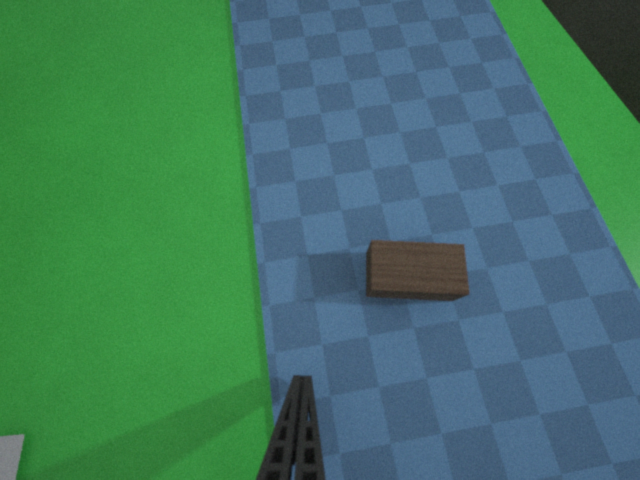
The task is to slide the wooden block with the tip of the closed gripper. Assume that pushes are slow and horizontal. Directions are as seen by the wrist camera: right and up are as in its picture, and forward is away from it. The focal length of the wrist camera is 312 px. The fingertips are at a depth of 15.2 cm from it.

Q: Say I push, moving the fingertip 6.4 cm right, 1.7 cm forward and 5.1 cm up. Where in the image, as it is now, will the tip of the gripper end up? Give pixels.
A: (422, 273)

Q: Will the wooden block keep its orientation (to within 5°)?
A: Yes
